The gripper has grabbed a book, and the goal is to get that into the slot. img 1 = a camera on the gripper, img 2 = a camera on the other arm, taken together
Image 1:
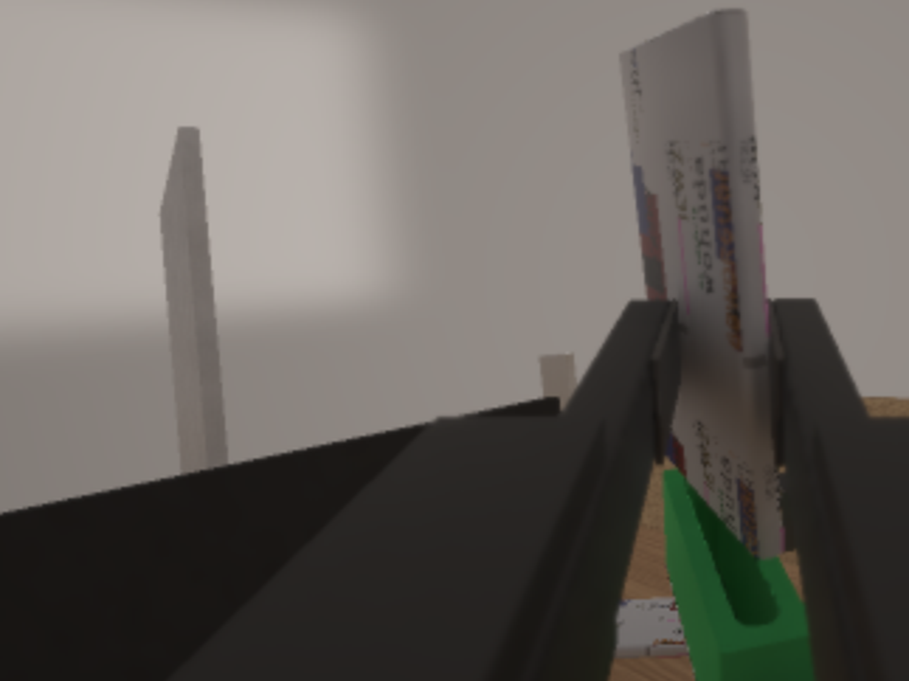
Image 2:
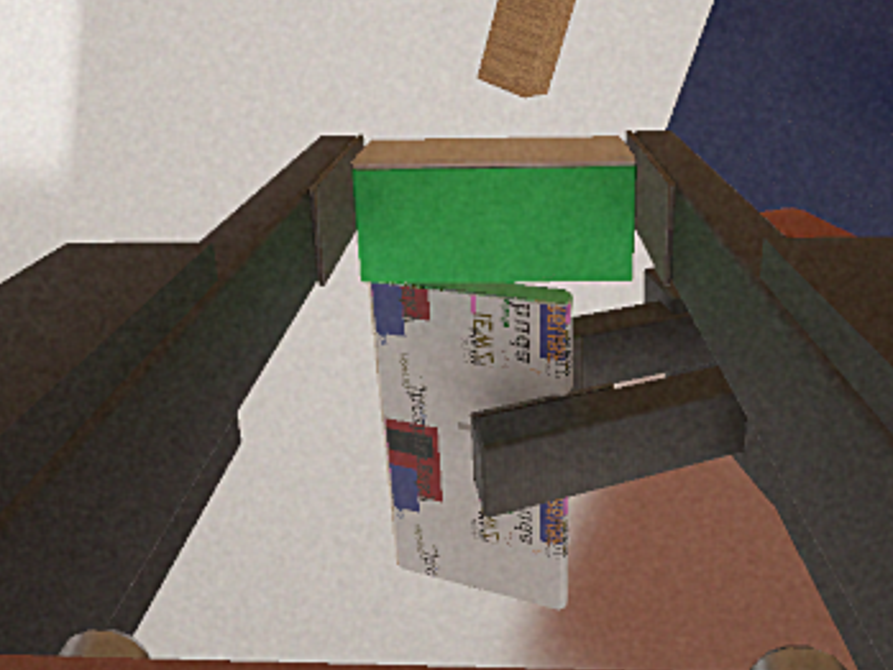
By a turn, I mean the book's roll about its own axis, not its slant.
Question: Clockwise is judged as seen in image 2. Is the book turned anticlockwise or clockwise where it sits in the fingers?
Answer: Clockwise
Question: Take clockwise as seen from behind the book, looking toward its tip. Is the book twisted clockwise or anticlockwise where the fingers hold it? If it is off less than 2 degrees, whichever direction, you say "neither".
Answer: Anticlockwise
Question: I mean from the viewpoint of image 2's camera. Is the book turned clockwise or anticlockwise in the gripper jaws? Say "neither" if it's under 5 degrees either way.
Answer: Clockwise
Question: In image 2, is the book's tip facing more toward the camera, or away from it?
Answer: Toward
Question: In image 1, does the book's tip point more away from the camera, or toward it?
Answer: Away
